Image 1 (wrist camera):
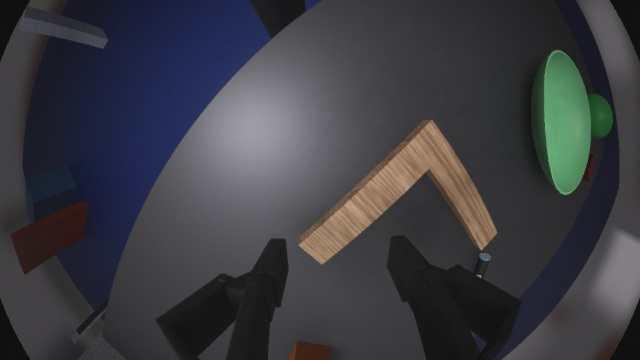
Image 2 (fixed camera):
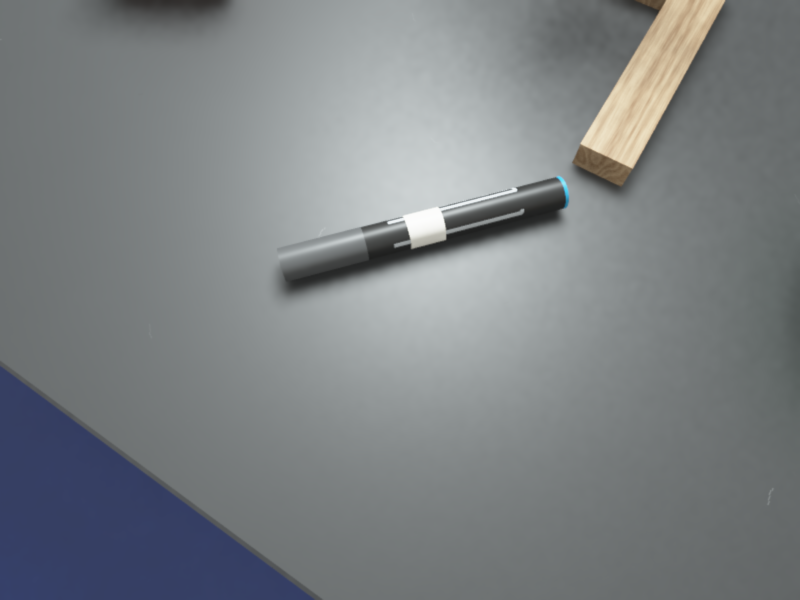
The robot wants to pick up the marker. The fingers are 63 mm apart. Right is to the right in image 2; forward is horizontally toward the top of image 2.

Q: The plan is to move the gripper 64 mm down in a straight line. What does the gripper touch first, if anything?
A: The L-shaped block
